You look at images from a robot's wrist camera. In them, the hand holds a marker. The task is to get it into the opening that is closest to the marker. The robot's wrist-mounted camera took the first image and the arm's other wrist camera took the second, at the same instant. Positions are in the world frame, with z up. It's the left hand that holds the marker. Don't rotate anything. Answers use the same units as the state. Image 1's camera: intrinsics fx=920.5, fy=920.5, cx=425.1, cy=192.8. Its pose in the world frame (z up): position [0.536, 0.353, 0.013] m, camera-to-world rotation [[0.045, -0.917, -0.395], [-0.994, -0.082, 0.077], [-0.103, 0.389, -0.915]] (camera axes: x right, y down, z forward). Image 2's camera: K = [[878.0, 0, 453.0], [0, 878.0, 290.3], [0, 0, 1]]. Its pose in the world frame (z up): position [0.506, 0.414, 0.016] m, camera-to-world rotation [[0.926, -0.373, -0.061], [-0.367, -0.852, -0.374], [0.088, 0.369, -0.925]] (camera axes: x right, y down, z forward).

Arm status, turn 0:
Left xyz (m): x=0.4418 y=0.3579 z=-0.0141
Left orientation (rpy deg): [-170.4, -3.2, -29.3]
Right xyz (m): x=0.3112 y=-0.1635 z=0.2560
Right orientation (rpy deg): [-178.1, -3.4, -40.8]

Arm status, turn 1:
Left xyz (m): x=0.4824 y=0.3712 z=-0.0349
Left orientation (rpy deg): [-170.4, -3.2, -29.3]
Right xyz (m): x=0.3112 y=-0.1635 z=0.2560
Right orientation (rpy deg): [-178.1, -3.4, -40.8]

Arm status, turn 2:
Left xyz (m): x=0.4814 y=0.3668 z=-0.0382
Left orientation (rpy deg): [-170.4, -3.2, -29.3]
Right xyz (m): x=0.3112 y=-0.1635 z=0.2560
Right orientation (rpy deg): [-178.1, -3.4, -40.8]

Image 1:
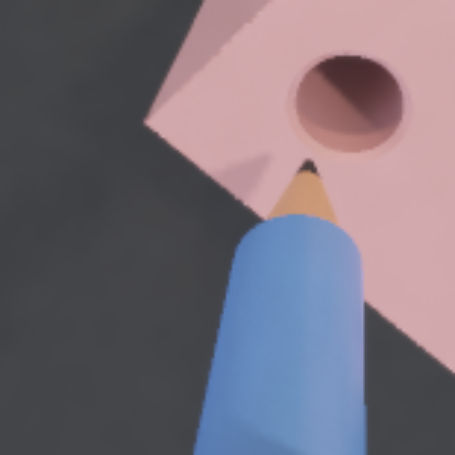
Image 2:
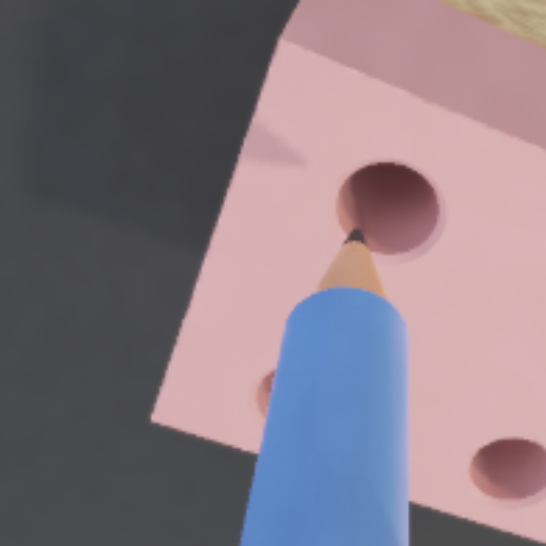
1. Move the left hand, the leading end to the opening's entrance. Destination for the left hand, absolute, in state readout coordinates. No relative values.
x=0.4850 y=0.3637 z=-0.0523
